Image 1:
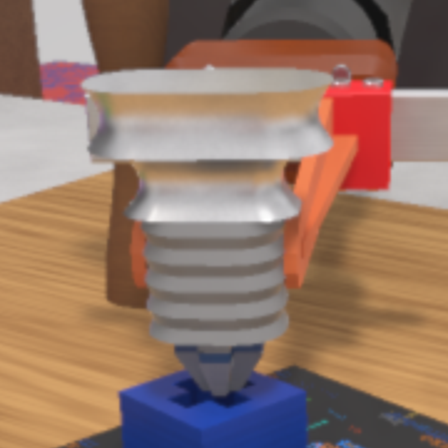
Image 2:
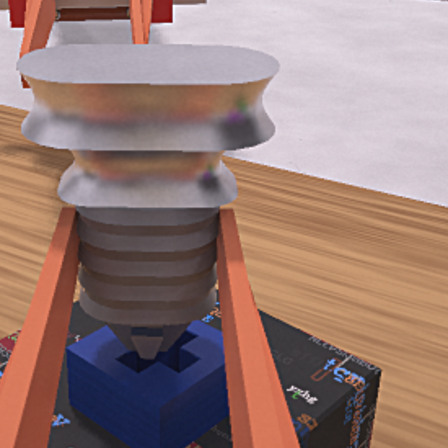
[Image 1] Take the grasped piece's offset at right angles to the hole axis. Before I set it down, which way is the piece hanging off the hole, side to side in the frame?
Right
